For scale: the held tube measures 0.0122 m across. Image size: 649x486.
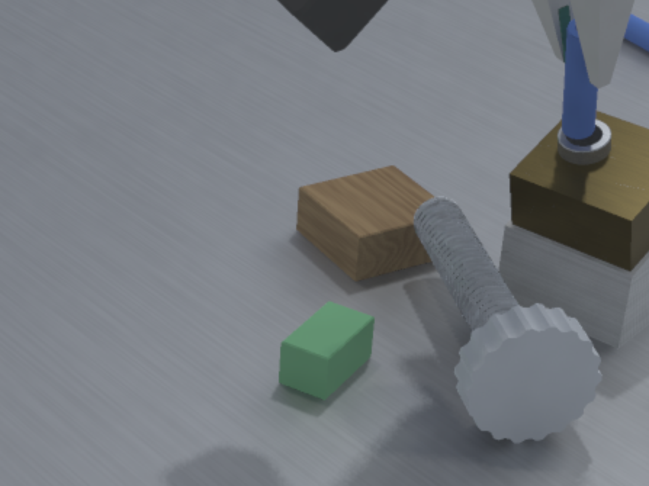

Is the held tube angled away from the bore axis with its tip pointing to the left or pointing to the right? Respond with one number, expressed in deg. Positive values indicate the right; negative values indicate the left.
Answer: -3.2
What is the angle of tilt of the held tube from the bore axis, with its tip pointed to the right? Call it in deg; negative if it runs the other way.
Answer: -3.2
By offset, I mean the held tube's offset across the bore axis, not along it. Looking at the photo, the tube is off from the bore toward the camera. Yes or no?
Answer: No
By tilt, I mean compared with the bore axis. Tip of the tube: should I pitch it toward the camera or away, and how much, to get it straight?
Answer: Toward, 5.5°
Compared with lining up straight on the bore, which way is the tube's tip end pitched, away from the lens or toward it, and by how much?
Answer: Away from the lens, 5.5°
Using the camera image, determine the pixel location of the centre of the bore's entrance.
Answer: (584, 134)
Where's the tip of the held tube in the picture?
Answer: (578, 127)
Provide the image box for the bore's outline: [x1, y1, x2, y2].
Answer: [565, 122, 602, 146]
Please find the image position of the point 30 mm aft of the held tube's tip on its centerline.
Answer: (582, 67)
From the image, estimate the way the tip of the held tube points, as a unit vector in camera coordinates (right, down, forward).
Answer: [0.12, 0.58, 0.80]
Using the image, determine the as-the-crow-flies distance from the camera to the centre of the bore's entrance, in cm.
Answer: 65.2 cm
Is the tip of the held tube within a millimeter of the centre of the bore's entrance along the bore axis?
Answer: Yes
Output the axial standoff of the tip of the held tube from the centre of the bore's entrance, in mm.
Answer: 1 mm
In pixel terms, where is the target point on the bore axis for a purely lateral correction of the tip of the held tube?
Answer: (584, 132)
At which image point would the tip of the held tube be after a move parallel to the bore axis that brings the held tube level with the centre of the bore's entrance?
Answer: (578, 129)
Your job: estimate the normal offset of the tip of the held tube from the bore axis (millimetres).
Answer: 4 mm
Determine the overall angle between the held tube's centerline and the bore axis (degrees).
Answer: 6.4°
